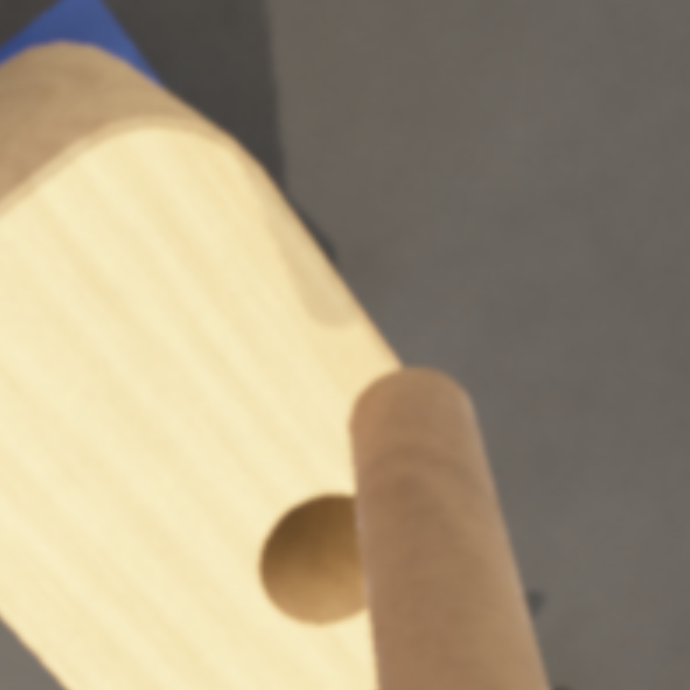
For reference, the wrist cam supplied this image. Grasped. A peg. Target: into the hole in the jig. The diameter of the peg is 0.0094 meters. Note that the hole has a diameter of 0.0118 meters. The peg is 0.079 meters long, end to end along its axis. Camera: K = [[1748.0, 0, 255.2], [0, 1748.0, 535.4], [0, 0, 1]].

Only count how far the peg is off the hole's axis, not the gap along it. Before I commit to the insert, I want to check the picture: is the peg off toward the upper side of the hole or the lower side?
It's off toward the upper side in the picture.
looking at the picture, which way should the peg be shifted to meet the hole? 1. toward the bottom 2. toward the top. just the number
1
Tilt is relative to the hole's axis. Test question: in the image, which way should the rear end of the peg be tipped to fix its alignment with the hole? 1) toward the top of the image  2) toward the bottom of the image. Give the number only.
1
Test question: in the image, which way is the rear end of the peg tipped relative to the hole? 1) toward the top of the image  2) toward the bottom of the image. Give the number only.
2
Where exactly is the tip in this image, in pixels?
[410, 425]
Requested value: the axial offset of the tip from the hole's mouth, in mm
8.5 mm
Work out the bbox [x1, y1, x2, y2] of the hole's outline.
[257, 492, 397, 626]
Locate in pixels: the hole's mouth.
[328, 560]
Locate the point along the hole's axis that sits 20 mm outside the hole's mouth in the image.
[406, 667]
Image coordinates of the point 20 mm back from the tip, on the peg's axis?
[435, 554]
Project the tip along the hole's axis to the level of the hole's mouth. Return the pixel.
[376, 392]
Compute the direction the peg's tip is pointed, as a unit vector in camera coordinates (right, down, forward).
[0.00, -0.47, 0.88]
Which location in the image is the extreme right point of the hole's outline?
[397, 553]
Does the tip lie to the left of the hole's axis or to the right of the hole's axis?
right
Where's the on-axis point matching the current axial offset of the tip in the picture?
[358, 602]
